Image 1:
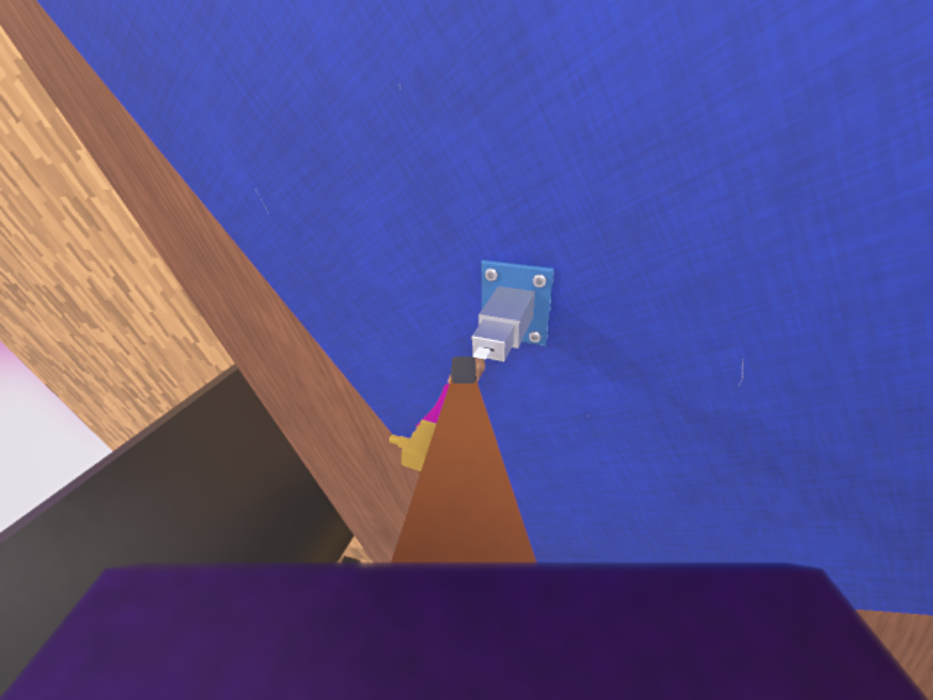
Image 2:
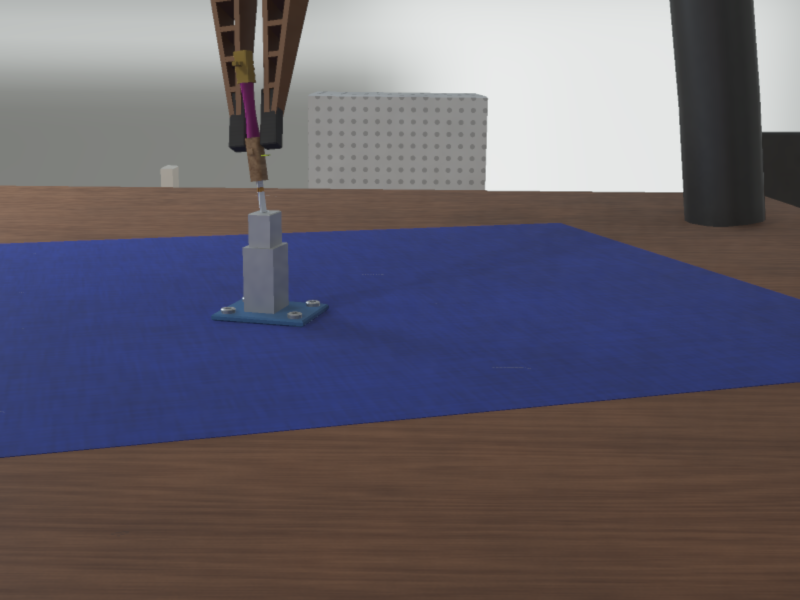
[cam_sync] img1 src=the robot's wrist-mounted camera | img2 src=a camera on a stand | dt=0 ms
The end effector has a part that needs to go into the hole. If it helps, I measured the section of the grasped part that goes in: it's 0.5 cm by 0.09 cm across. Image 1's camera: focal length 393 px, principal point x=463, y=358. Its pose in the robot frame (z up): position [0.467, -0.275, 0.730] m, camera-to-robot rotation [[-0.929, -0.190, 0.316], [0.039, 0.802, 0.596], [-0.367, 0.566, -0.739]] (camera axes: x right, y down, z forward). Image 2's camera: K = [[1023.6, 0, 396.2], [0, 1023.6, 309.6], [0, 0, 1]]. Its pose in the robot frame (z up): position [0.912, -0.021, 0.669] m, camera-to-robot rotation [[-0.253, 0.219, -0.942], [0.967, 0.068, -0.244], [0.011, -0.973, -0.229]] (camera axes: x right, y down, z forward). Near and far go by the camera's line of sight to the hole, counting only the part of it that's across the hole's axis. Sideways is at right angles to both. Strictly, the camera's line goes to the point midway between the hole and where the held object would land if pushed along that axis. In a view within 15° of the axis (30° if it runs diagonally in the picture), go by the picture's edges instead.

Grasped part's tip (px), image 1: x=484, y=349
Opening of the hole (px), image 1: x=487, y=349
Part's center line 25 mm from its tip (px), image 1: x=464, y=380
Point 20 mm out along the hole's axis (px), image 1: x=470, y=379
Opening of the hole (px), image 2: x=264, y=212
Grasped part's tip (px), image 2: x=263, y=212
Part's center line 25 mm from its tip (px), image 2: x=255, y=152
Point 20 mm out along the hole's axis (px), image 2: x=264, y=164
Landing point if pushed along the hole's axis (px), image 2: x=263, y=212
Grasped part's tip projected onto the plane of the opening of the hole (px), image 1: x=484, y=348

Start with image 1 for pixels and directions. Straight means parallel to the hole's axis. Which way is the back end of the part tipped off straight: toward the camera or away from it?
The back end is tipped toward the camera.

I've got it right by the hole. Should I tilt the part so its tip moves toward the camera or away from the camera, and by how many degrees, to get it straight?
Tip toward the camera, 8°

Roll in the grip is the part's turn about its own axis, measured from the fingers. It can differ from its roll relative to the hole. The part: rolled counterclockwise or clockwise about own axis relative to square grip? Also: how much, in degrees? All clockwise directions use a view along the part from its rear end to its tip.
Can't tell exactly from this view: probably between 18° clockwise and 10° counterclockwise. I'd look again from closer, or from another side.

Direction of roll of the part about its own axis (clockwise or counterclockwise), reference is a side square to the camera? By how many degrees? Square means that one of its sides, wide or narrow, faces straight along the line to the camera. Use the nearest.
Unclear from this view: probably between 14° counterclockwise and 49° counterclockwise. I'd look again from closer, or from another side.

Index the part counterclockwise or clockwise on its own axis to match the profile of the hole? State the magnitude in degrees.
Unclear from this view: somewhere between 3° clockwise and 26° counterclockwise. I'd look again from closer, or from another side.
